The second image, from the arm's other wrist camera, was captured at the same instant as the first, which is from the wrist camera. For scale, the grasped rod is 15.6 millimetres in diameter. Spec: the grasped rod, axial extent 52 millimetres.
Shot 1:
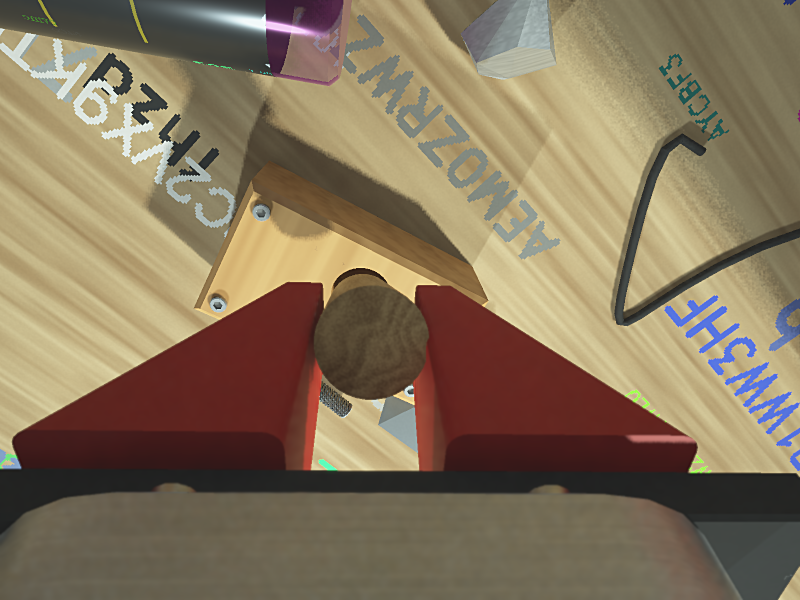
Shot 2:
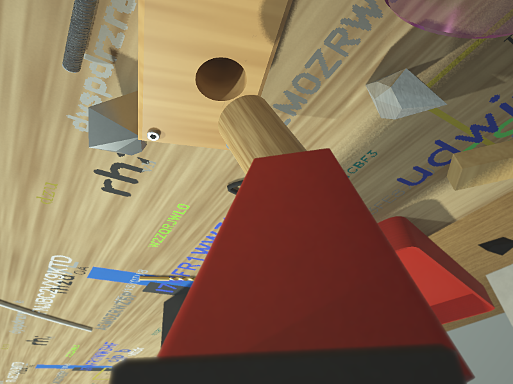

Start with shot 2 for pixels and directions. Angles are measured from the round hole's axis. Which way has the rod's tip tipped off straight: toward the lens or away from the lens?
Away from the lens, by 2°.
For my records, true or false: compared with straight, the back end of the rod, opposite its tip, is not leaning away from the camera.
True
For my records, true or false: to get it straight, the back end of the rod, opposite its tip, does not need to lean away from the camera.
False
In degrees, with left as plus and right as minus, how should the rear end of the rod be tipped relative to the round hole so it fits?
+20°
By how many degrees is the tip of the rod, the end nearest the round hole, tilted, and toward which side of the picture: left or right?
20° to the left
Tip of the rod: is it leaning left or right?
Left.
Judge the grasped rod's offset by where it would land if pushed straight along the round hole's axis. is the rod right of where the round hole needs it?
yes
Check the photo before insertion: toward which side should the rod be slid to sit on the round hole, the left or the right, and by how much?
The left, 5.7 mm
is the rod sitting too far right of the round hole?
yes
